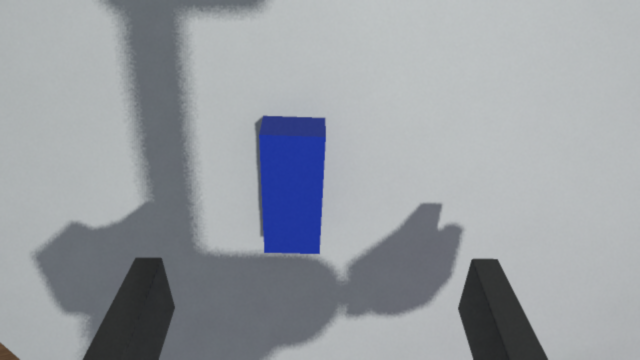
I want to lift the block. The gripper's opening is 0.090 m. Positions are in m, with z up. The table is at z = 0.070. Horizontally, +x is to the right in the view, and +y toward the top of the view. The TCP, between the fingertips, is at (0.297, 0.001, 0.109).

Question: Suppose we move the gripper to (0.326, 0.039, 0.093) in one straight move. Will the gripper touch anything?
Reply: No

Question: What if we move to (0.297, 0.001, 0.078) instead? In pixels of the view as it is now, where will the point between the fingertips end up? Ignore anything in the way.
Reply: (317, 217)

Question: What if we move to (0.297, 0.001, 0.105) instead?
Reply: (316, 274)

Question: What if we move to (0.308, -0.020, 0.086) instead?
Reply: (347, 276)

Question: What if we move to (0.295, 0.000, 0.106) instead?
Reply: (308, 280)

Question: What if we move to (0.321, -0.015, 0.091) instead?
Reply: (382, 275)
